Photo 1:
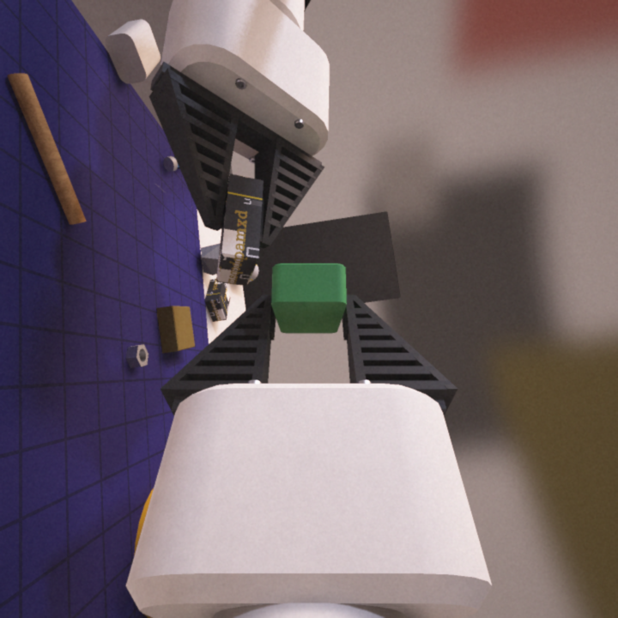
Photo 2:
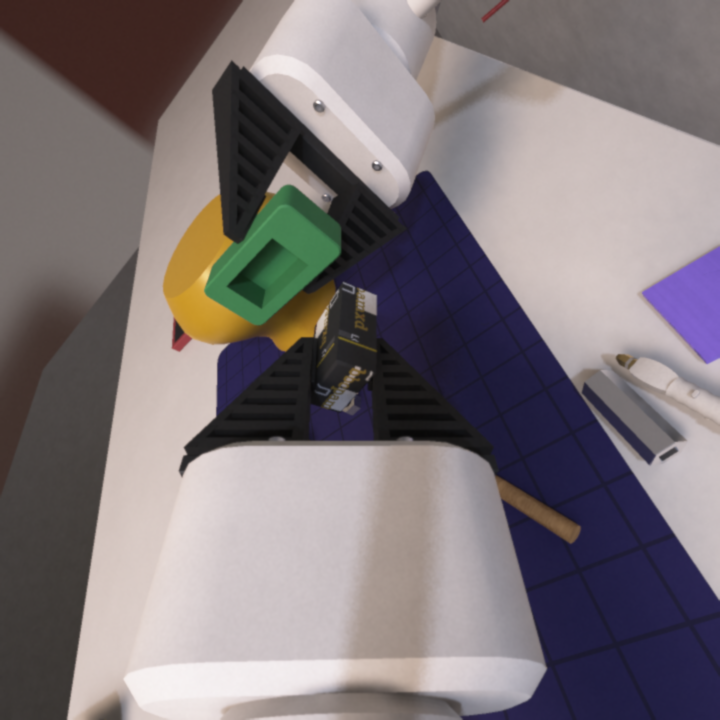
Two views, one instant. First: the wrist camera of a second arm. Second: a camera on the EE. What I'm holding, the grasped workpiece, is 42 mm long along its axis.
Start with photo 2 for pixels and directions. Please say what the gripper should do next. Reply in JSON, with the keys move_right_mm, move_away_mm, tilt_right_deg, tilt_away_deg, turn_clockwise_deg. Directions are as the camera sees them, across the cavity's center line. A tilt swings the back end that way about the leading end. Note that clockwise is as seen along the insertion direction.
{"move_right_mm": -33.1, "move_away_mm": -10.4, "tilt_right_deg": 3, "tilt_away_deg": -3, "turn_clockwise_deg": 18}
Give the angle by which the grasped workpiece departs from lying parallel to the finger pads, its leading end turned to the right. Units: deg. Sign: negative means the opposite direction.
3
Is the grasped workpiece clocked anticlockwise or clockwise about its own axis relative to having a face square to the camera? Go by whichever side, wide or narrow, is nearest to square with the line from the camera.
clockwise
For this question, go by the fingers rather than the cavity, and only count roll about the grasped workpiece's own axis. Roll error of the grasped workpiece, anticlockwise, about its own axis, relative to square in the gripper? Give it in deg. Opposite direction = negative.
-25
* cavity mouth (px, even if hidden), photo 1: (309,288)
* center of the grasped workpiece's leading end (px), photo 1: (235,272)
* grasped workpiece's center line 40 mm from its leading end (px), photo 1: (242,198)
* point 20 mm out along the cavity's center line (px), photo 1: (309,249)
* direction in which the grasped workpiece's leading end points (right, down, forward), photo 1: [-0.01, 0.94, -0.35]
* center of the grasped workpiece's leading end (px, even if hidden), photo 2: (344,310)
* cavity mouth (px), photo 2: (266,276)
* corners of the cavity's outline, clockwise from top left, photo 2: (272,237), (308,265), (261,309), (226,286)
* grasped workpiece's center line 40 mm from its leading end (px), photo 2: (338,386)
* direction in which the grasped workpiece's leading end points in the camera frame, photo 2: [0.03, -0.77, 0.64]
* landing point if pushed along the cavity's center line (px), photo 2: (344,304)
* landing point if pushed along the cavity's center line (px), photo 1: (235,280)
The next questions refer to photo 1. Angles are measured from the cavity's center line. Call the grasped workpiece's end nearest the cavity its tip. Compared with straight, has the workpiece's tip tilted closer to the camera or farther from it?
Closer to the camera.
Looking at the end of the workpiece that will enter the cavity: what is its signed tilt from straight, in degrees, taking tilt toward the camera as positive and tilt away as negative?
4°
